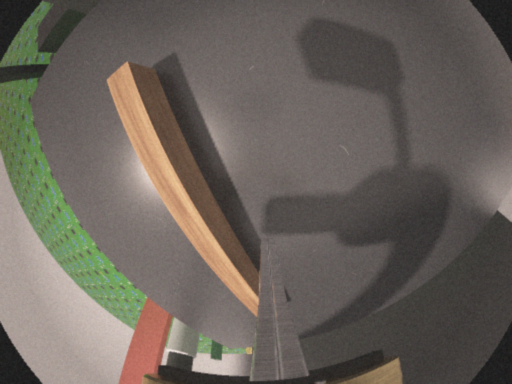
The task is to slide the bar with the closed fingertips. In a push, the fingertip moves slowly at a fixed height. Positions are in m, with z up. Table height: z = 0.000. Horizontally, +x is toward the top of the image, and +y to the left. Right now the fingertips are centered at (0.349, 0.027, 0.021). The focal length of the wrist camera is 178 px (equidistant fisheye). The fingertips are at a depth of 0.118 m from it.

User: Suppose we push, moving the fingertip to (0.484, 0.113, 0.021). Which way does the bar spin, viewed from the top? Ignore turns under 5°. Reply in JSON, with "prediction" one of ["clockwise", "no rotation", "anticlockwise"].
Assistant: {"prediction": "no rotation"}

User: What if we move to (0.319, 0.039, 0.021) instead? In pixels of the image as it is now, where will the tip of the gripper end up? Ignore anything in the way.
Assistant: (250, 269)

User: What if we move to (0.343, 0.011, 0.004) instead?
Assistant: (285, 232)

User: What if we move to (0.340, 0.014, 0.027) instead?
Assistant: (286, 256)
